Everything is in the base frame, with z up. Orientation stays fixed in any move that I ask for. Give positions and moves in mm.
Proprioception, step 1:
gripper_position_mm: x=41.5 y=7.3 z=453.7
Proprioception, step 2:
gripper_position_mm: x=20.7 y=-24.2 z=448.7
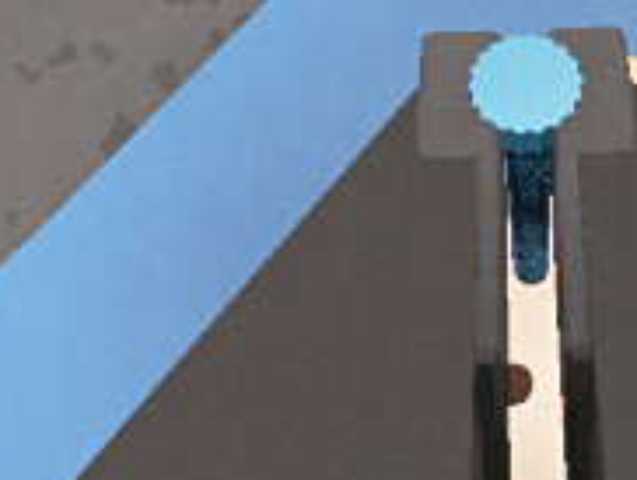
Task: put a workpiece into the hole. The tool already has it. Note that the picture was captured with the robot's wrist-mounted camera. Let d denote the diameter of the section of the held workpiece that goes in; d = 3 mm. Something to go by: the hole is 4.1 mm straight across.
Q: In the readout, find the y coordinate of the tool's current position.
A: -24.2
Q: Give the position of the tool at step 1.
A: x=41.5 y=7.3 z=453.7
